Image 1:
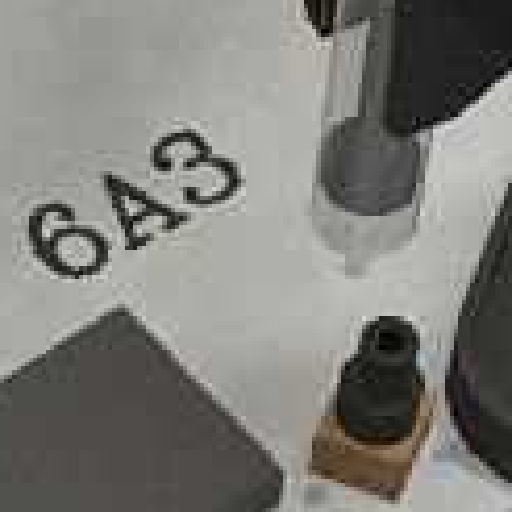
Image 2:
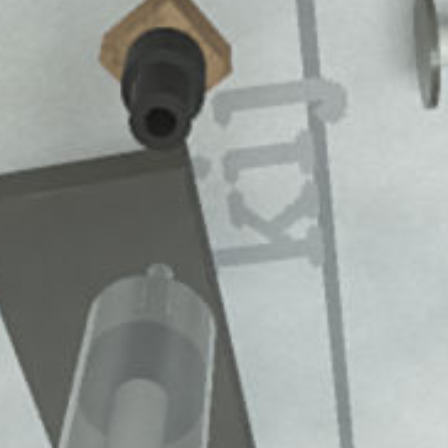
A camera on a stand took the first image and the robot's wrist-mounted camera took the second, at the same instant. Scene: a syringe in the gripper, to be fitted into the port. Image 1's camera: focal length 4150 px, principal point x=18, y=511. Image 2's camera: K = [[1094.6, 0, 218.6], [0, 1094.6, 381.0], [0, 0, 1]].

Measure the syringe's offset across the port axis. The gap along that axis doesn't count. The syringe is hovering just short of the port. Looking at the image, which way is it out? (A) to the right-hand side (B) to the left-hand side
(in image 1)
B
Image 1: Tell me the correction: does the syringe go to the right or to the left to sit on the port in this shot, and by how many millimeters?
To the right, 7.6 millimeters
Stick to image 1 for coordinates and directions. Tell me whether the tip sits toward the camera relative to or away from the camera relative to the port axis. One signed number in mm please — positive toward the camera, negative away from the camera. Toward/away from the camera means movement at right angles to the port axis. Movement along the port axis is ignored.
7.0
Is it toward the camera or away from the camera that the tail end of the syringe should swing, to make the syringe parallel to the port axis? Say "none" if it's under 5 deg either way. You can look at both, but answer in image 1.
none
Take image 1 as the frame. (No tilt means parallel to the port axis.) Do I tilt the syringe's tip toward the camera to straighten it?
No.
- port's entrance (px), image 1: x=390, y=340
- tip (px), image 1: x=354, y=271
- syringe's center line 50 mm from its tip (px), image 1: x=388, y=53
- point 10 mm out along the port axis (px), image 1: x=397, y=303
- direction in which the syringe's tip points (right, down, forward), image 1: [-0.03, 0.58, 0.81]
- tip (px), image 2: x=160, y=273
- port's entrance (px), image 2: x=160, y=122
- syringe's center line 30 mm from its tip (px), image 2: x=139, y=411
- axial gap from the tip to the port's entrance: 25.6 mm
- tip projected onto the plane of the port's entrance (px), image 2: x=166, y=183
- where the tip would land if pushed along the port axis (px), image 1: x=337, y=367
